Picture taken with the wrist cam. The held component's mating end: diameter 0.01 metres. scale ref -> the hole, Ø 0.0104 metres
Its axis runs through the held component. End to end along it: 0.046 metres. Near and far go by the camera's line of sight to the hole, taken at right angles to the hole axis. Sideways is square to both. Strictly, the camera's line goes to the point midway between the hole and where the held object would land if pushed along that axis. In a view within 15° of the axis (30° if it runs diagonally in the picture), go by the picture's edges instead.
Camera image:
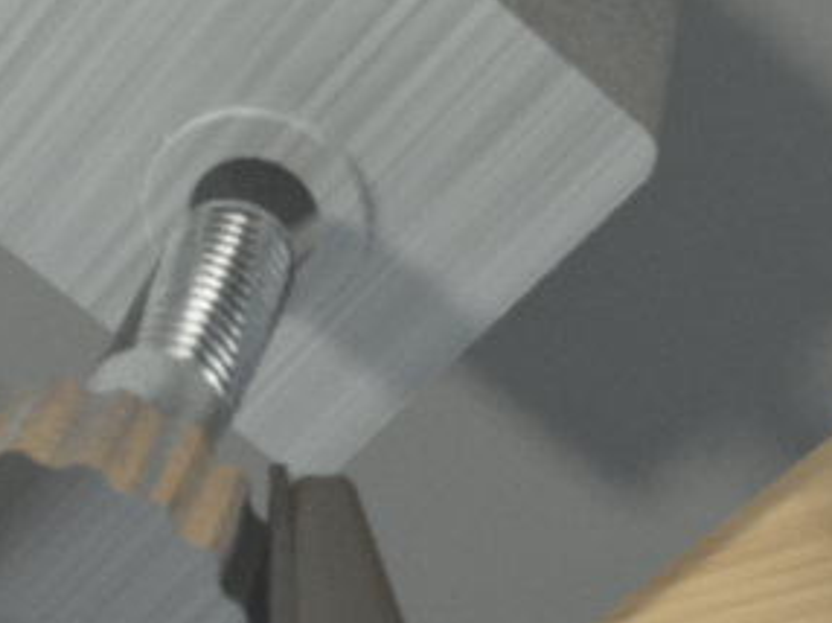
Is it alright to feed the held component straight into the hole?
Yes. It's lined up and straight, so push it straight in.
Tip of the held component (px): (234, 257)
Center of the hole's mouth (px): (254, 219)
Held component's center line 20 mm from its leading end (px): (164, 395)
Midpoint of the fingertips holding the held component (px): (73, 547)
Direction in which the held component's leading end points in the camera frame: [0.24, -0.55, 0.80]
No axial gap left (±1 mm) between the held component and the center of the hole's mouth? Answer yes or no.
No
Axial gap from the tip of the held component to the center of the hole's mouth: 7 mm
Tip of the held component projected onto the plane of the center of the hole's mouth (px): (254, 219)
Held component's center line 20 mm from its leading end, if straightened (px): (164, 395)
